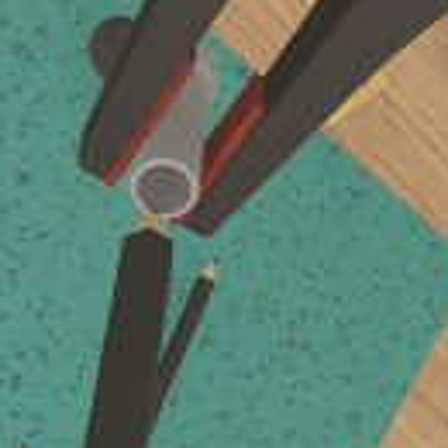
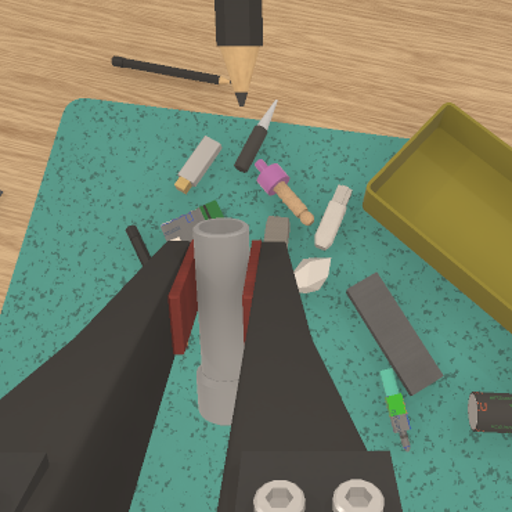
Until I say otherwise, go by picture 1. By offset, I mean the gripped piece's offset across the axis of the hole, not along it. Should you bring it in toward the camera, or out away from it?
Out away from it

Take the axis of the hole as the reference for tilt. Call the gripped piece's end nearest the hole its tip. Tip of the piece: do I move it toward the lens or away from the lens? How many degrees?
Away from the lens, 2°

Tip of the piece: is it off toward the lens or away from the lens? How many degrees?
Toward the lens, 2°

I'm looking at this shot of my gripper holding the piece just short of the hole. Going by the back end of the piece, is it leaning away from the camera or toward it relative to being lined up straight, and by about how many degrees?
Away from the camera, 2°
